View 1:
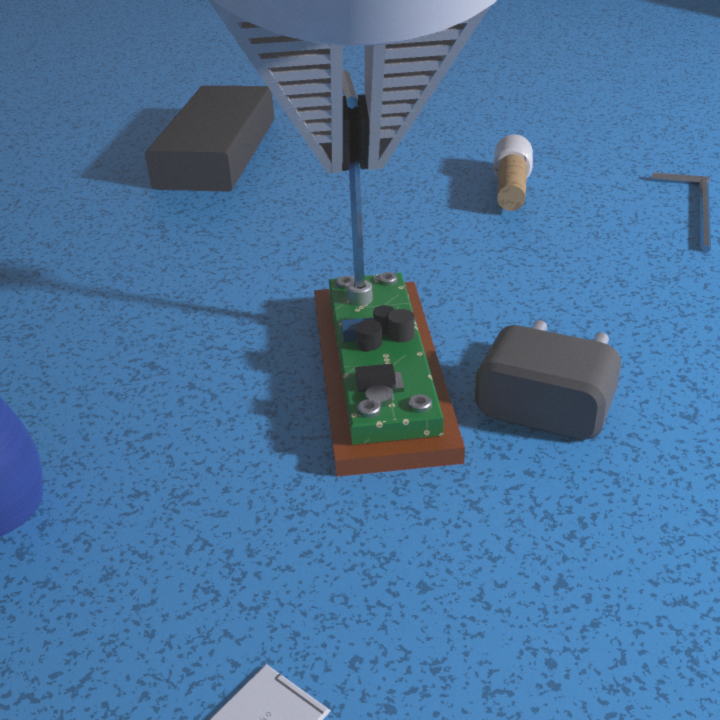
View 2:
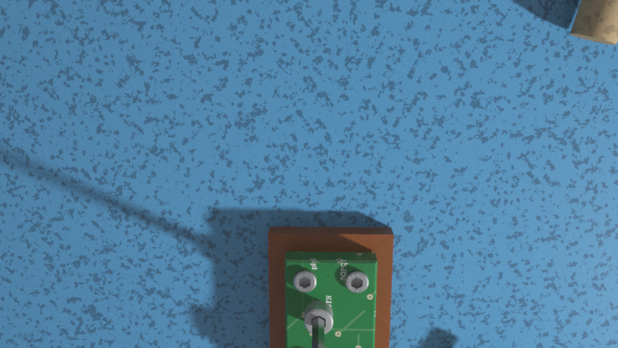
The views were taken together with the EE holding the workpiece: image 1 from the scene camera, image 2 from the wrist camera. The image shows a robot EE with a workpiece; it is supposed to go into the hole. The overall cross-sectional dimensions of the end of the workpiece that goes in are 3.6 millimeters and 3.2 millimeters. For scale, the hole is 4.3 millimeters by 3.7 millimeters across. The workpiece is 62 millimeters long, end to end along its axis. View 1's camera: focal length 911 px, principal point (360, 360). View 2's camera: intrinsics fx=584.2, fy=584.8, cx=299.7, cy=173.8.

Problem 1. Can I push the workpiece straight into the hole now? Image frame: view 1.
Yes. It's lined up and straight, so slide it straight in.
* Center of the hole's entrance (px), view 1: (359, 285)
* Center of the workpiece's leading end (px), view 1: (359, 284)
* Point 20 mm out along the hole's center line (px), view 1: (357, 229)
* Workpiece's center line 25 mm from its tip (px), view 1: (356, 214)
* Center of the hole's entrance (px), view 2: (318, 323)
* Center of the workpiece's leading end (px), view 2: (318, 323)
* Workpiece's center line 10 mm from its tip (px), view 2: (318, 342)
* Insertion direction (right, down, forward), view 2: [0.03, -0.24, 0.97]
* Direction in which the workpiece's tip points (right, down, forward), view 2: [0.03, -0.24, 0.97]
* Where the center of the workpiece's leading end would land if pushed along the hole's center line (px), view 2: (318, 322)
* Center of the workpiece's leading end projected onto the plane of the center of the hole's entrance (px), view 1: (359, 285)
